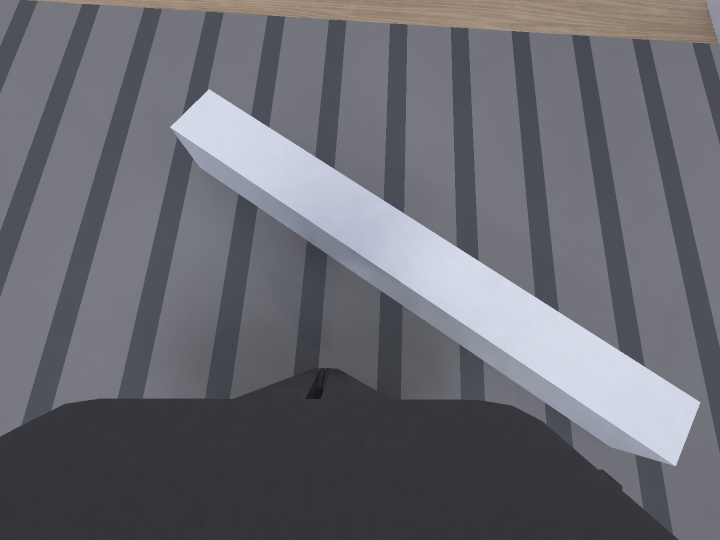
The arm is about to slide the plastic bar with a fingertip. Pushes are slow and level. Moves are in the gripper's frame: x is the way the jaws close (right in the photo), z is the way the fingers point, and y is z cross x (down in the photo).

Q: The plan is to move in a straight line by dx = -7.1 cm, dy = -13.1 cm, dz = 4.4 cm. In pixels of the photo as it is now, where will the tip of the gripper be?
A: [193, 92]

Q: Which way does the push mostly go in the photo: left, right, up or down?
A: up

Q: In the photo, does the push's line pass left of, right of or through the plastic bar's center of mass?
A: Left of it

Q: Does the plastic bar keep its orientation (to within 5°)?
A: No

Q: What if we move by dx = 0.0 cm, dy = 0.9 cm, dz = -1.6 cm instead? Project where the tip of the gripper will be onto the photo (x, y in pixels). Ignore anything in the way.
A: [322, 419]

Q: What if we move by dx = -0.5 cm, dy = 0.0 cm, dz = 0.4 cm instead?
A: [313, 375]

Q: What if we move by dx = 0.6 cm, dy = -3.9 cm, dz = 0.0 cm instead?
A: [342, 281]
